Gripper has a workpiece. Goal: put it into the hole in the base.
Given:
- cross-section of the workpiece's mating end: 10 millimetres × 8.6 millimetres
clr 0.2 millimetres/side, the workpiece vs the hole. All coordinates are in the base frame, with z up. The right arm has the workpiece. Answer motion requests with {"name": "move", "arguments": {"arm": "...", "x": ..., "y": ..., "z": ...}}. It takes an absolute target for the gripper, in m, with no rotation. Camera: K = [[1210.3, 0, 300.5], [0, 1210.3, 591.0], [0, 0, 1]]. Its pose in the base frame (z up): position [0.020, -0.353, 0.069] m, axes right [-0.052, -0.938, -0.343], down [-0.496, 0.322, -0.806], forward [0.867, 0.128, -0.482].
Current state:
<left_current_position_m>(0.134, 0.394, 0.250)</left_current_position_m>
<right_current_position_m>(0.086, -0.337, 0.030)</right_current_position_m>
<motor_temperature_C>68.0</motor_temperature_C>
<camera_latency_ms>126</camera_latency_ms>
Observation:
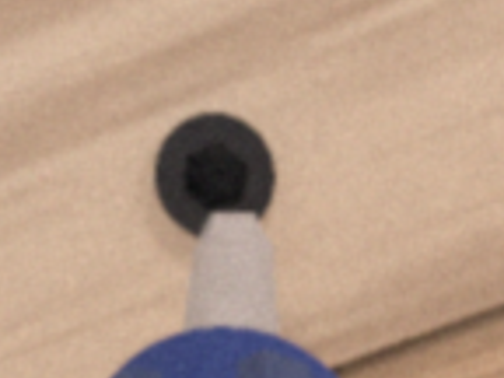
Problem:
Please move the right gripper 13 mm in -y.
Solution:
{"name": "move", "arguments": {"arm": "right", "x": 0.086, "y": -0.350, "z": 0.030}}
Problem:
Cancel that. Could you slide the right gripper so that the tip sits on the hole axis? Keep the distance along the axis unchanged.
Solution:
{"name": "move", "arguments": {"arm": "right", "x": 0.086, "y": -0.335, "z": 0.033}}
